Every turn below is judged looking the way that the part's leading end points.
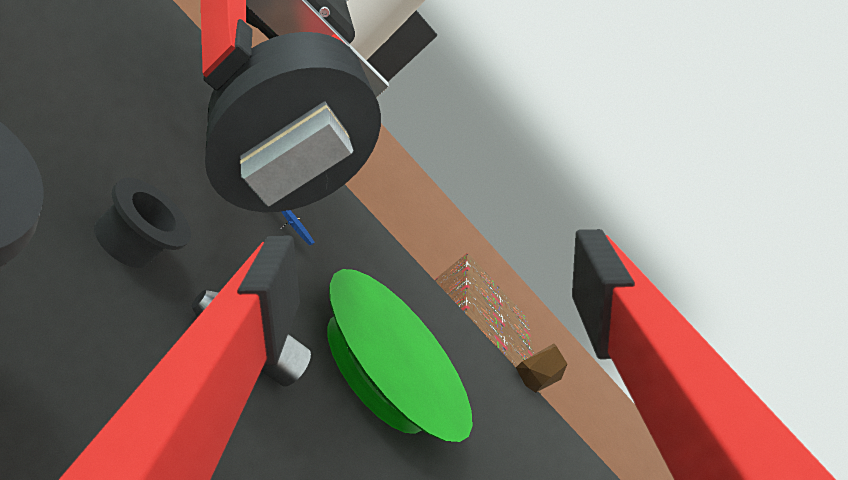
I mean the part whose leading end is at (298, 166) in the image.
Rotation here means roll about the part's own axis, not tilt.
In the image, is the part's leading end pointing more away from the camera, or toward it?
Toward

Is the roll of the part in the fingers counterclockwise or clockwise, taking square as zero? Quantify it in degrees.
11° counterclockwise
